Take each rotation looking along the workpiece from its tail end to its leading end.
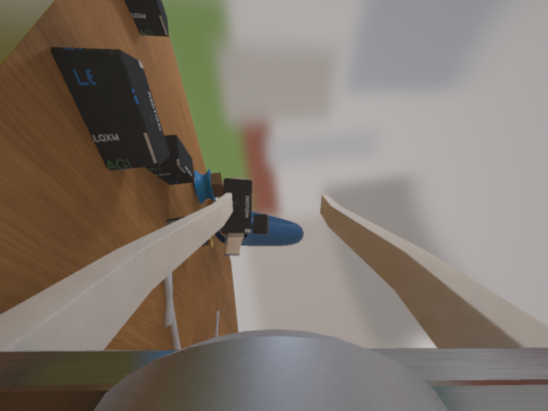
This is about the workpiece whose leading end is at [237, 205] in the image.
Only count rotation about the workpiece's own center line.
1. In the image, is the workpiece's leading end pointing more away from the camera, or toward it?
Toward
